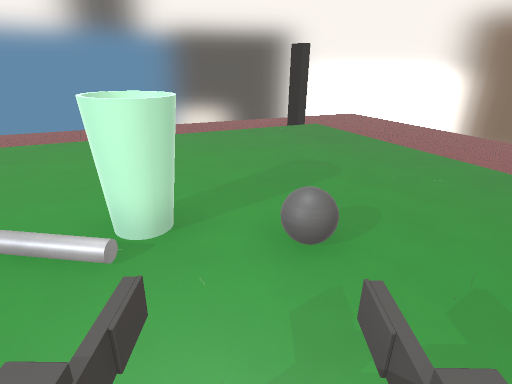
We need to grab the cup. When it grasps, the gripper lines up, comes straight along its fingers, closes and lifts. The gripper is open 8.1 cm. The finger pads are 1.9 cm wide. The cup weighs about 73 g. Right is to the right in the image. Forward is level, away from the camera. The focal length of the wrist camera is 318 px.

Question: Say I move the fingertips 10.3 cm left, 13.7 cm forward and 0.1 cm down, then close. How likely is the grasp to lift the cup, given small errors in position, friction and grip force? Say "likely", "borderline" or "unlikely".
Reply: unlikely
